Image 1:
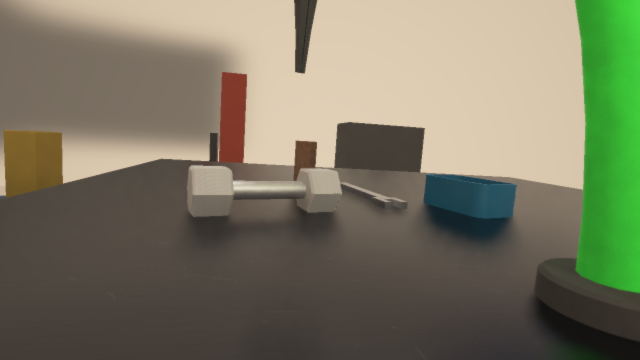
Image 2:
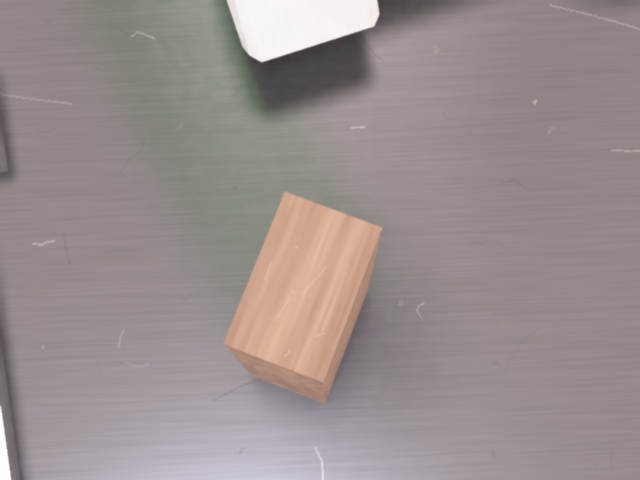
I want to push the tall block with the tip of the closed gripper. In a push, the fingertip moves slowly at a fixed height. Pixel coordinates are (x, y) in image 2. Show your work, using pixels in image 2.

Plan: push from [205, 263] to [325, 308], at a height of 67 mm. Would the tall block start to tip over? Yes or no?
Center of mass: [307, 311]
The push is 67 mm up, and the edge of the base is 13 mm past the center of mass.
Tipping takes table friction over about 0.2, and most tables have more.
Answer: Yes
